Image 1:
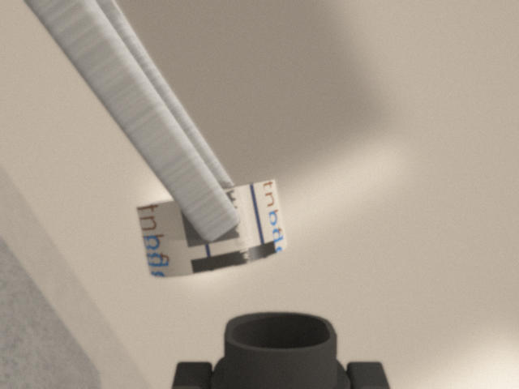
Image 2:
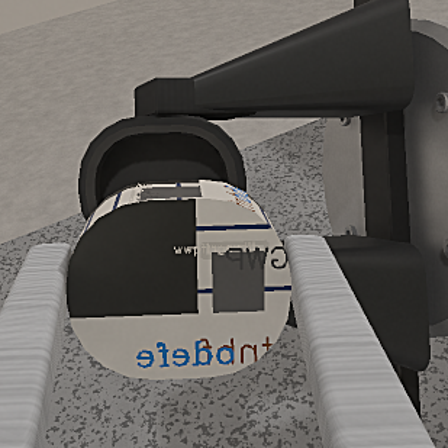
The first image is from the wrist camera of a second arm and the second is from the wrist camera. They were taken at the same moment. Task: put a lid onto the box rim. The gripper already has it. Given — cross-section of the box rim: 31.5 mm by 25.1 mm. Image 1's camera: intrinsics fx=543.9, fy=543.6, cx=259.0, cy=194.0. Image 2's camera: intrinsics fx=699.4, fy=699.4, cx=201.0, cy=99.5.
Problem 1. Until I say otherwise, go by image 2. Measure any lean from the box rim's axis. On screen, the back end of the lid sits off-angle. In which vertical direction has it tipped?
Down

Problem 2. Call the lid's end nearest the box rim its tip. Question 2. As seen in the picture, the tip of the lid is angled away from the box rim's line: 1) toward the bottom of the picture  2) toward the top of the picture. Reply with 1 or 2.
2

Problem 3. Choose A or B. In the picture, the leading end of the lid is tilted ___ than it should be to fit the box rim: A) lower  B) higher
B

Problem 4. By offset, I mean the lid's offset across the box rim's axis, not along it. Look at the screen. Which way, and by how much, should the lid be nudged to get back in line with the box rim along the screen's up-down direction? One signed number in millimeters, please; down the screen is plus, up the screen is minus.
-13.2 mm

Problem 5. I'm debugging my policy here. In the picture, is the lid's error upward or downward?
Downward

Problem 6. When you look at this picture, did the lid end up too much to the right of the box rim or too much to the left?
right
